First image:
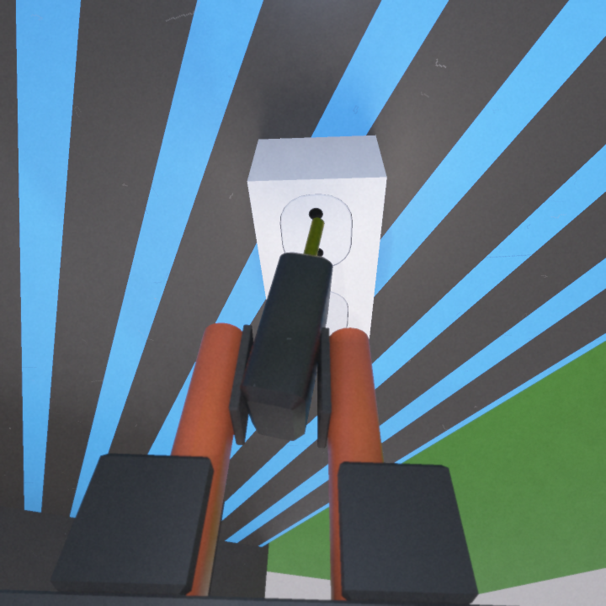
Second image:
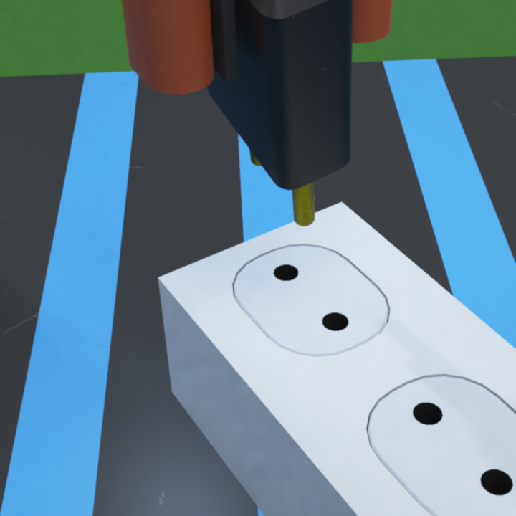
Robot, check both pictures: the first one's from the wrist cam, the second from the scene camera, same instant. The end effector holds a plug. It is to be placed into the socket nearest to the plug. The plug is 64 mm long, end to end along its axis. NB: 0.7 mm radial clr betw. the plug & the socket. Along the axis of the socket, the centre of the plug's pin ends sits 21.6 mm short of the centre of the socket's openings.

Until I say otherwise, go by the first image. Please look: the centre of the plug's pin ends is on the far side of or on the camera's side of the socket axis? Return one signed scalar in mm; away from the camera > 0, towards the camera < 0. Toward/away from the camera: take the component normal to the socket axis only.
-12.0
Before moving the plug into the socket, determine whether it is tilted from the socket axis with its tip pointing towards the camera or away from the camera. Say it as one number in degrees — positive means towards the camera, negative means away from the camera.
11.6
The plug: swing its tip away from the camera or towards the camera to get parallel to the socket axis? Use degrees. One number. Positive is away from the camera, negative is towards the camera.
11.6
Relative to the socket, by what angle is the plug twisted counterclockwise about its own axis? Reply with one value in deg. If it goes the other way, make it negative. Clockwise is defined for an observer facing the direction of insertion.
-4.4
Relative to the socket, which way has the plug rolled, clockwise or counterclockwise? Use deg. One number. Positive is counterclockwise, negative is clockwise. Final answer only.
-4.4
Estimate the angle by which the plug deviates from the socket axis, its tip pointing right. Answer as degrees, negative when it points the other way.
10.1
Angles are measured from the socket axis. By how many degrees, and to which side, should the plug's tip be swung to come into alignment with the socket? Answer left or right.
10.1 degrees, left
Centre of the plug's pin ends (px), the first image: [317, 241]
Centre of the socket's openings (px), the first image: [316, 234]
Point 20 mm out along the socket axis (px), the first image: [316, 265]
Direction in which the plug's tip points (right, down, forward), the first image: [0.19, -0.82, 0.54]
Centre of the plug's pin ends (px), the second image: [282, 189]
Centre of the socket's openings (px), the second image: [309, 296]
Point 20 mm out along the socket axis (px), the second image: [311, 224]
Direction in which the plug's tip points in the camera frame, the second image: [0.07, 0.57, 0.82]
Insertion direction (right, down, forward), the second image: [0.02, 0.76, 0.65]
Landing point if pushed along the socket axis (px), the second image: [282, 265]
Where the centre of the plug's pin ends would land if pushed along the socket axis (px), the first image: [317, 208]
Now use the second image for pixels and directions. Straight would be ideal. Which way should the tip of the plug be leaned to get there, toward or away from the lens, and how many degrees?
Toward the lens, 15.2°
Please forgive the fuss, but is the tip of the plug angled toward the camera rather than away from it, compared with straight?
No
